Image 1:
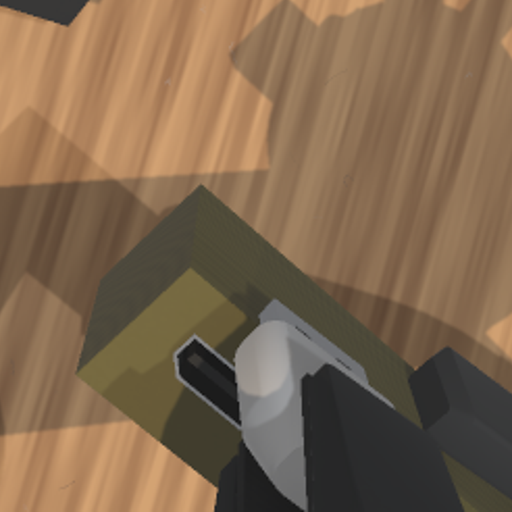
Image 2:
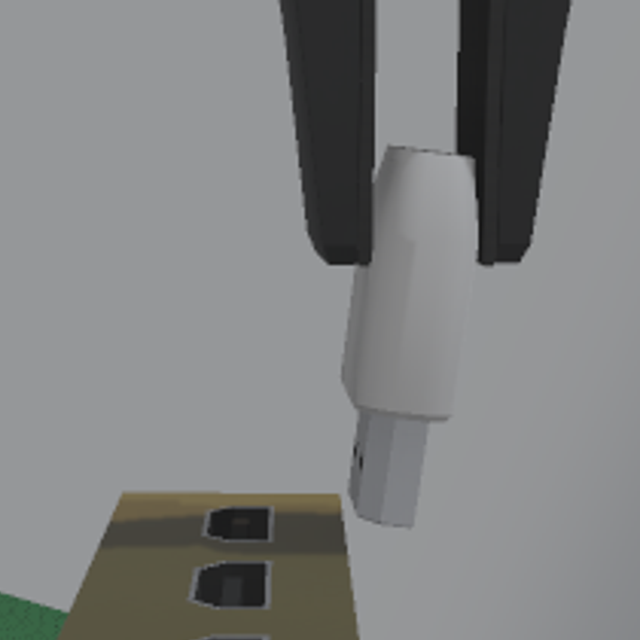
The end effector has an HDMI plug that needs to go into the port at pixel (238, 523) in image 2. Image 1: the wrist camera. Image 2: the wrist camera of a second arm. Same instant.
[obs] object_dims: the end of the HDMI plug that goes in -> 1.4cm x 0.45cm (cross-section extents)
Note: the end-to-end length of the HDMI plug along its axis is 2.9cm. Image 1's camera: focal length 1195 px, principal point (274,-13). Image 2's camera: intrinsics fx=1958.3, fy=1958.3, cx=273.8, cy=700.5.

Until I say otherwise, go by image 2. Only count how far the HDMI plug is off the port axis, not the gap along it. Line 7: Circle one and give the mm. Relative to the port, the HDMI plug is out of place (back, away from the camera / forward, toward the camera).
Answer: Forward, toward the camera, 2 mm

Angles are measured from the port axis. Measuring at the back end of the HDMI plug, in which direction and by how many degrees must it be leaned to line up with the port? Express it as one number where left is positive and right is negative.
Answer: +7°

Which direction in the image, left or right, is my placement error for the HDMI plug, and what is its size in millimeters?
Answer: Right, 12 mm

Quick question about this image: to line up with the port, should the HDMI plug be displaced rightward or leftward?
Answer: It should be displaced leftward.
